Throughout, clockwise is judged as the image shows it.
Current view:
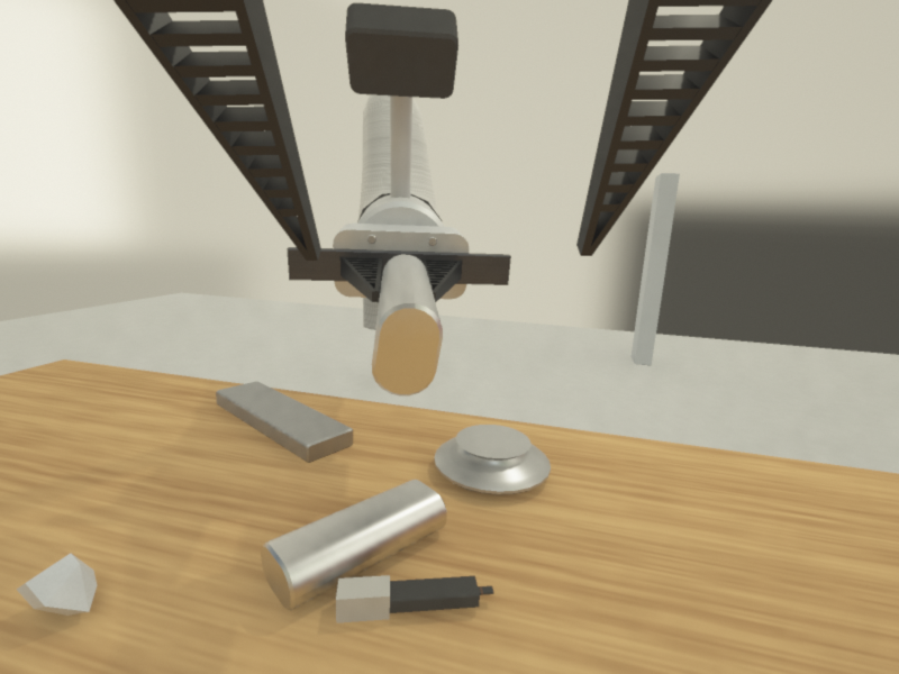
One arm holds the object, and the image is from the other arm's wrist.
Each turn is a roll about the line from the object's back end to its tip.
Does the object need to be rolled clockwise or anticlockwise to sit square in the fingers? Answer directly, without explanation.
anticlockwise
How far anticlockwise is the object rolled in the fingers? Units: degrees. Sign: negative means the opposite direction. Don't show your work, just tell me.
-8
